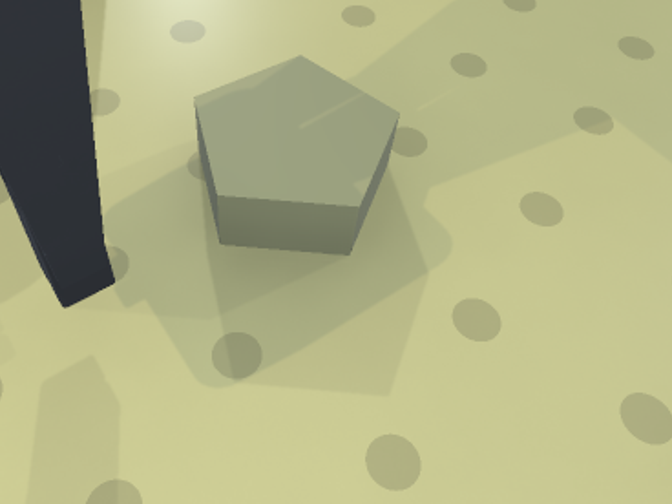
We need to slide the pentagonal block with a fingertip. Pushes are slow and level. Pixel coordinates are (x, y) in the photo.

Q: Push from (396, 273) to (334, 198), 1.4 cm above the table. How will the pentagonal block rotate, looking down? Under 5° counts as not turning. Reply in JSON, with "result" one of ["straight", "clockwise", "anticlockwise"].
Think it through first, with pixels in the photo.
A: In the photo, it goes mostly up.
The center of mass is at (292, 156). Projected to the push's height, it's at (292, 148).
The push's line passes through the center of mass.
Pushing up, through the center of mass, slides it with almost no turn.
Answer: {"result": "straight"}
